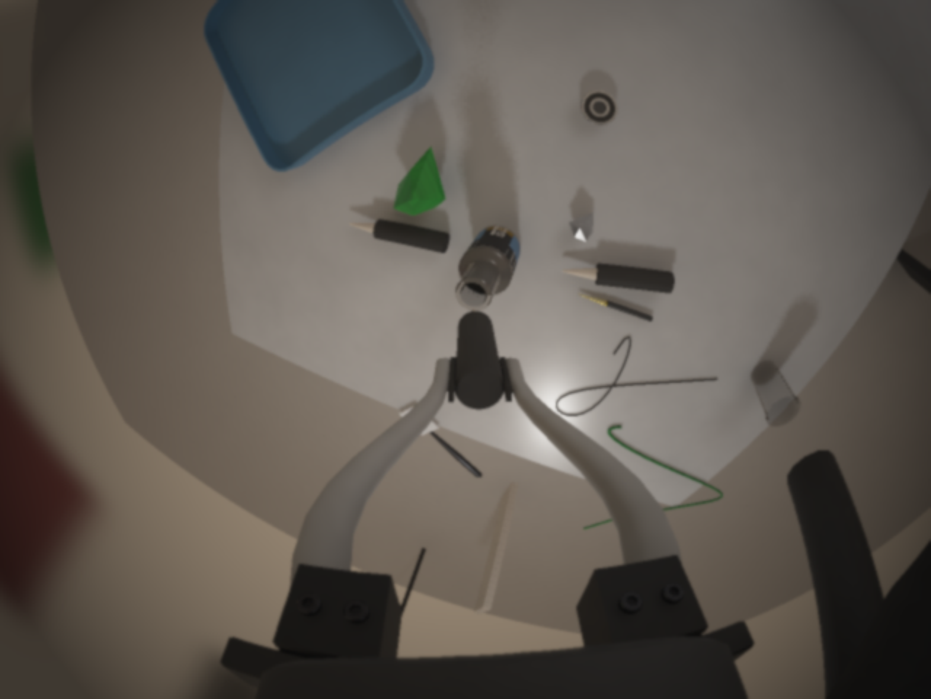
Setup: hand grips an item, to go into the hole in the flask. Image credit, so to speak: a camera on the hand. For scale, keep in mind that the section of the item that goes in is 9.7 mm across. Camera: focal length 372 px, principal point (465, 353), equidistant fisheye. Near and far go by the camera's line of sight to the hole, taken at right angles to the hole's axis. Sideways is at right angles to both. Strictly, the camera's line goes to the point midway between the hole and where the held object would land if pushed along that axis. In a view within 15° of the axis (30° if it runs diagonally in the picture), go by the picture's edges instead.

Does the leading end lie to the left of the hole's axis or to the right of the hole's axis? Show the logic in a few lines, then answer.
Leading end at (474, 310), hole at (473, 294)
Gap along the axis ≈ 16.3 mm
Pushed straight in, it lands at (480, 296)
Its miss has a component of 7.3 px to the right
Scale that way ≈ 1.7 px/mm
Offset = 7.3 / 1.7 = 4.3 mm
=> right

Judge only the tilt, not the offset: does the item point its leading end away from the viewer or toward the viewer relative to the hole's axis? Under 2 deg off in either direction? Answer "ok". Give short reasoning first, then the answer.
Leading end at (474, 310)
50 mm back along its center line: (476, 346)
If it were straight, that would be at (448, 365)
The difference has a component of 25.1 px toward the viewer
At about 1.77 px/mm, that's 25.1 / 1.77 = 14.2 mm
Its back end leans asin(14.2 / 50) = 16° that way, so its leading end points away from the viewer
=> away

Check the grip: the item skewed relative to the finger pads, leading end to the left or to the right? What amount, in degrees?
0 deg

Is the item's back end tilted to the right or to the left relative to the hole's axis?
right

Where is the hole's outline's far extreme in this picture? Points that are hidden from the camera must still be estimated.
(468, 305)

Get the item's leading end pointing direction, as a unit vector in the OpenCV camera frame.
[0.00, -0.42, 0.91]

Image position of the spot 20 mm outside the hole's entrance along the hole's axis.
(464, 311)
